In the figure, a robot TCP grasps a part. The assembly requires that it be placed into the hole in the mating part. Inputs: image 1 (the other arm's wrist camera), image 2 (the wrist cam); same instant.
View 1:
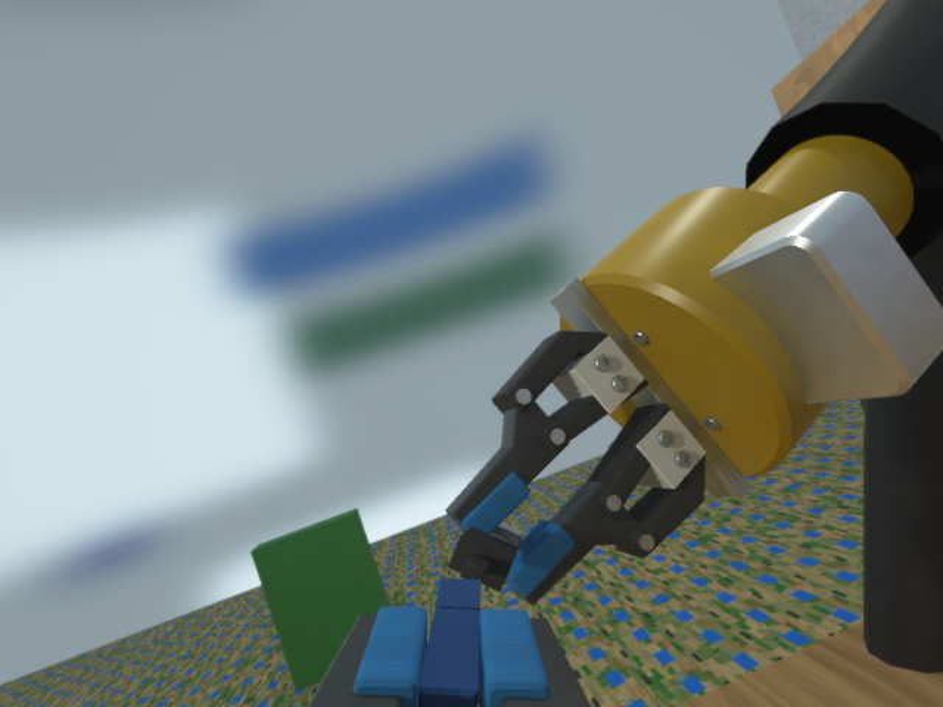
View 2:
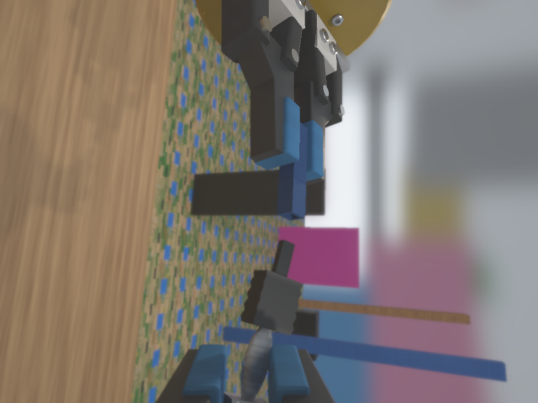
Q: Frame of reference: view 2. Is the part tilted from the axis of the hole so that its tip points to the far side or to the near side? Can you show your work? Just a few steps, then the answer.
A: If it were straight, the part would be seen about 77° from end-on
It's seen about 74° from end-on
Its rear end leans 77 - 74 = 3° to the near side, so its tip points to the far side
=> far side
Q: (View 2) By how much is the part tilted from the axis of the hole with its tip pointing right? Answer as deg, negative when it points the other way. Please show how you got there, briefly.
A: Tip at (287, 242)
30 mm back along its center line: (261, 344)
If it were straight, that would be at (282, 347)
The difference has a component of 21.2 px left
At about 3.62 px/mm, that's 21.2 / 3.62 = 5.9 mm
Its rear end leans asin(5.9 / 30) = 11° that way, so its tip points right
=> 11
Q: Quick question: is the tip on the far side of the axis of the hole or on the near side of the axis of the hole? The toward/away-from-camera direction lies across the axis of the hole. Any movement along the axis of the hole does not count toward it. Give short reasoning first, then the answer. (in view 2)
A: View 2: tip at (287, 242), hole at (291, 216)
View 1: tip at (471, 575), hole at (460, 594)
Let g be the gap along the axis, d the offset away from view 2's camera, and s the offset to the right in view 2
s ≈ -0.9 mm
In view 2 it looks 8.1 mm out along the axis: 0.95 g + 0.31 d = 8.1
In view 1 it looks 1.8 mm across the axis (right is positive): -0.77 d - 0.64 s = 1.8
Solving: g = 9.0 mm, d = -1.6 mm
=> near side
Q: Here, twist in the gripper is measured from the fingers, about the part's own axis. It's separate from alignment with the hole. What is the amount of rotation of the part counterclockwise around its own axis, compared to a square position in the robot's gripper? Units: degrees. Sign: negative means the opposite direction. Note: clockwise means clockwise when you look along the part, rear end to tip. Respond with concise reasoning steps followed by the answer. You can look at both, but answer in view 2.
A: Across its tip, its midline runs from (281, 239) to (292, 244)
Square in the fingers, that would run from (280, 240) to (294, 244)
So it's rolled about 29° clockwise
=> -29
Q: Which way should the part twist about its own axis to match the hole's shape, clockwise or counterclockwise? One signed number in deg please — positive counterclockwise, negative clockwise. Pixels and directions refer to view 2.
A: -20
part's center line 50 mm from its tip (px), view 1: (501, 533)
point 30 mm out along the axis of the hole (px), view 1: (466, 542)
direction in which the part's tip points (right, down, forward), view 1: [-0.19, -0.13, -0.97]
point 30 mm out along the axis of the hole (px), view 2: (287, 313)
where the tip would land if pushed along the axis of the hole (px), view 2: (288, 214)
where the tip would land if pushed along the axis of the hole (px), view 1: (470, 593)
